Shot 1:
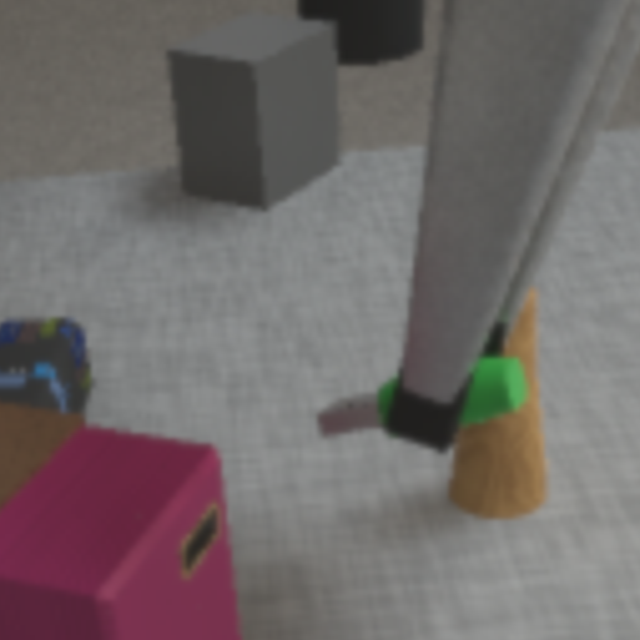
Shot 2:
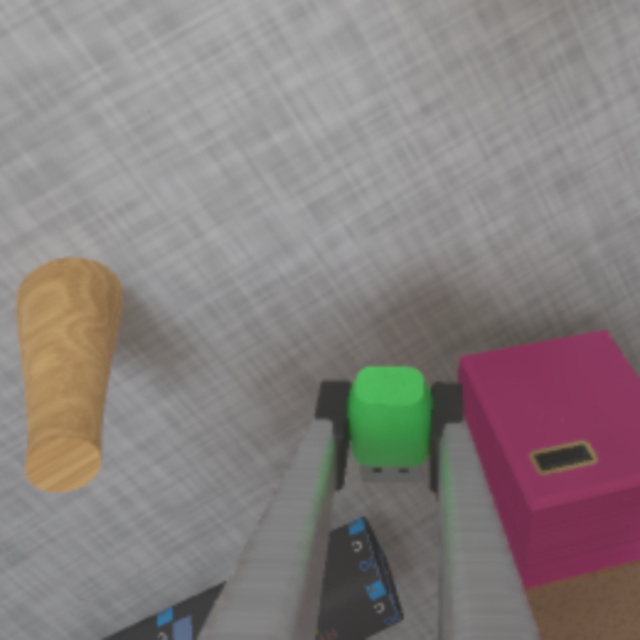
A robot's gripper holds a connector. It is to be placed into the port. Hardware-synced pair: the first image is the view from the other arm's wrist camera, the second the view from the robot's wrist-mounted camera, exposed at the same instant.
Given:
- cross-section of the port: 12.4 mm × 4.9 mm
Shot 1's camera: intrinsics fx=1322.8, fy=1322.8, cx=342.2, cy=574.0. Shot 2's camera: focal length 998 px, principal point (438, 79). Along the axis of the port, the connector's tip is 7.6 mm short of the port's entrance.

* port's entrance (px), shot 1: (200, 539)
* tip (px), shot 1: (329, 418)
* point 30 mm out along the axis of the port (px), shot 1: (379, 572)
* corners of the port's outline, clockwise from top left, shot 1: (214, 505), (217, 530), (185, 574), (182, 549)
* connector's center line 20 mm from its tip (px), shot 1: (434, 398)
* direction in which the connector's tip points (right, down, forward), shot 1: [-0.92, 0.12, 0.38]
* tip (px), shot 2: (391, 472)
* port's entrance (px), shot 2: (563, 457)
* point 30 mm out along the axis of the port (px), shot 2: (575, 351)
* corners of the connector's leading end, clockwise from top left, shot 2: (362, 461), (420, 462), (419, 483), (361, 482)
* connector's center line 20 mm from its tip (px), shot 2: (390, 425)
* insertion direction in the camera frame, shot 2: [-0.03, 0.90, 0.43]
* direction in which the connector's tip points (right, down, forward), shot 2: [-0.03, 0.73, 0.69]
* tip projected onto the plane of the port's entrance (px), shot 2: (390, 499)
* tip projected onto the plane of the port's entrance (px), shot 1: (290, 412)
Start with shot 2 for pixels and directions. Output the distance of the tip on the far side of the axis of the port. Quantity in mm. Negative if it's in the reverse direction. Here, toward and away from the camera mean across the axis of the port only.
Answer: -16
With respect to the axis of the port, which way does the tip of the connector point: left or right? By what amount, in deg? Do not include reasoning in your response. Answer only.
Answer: 1 degree left
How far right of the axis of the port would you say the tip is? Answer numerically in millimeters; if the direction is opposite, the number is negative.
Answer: -36
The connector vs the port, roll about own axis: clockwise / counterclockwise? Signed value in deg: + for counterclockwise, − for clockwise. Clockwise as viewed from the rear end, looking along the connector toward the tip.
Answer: -17
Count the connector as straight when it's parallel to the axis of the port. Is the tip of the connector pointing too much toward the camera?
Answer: No
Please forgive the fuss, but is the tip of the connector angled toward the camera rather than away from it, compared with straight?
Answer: No
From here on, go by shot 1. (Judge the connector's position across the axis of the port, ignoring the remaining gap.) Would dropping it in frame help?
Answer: Yes
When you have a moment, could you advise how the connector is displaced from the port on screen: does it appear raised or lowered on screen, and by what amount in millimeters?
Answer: Raised, 24 mm
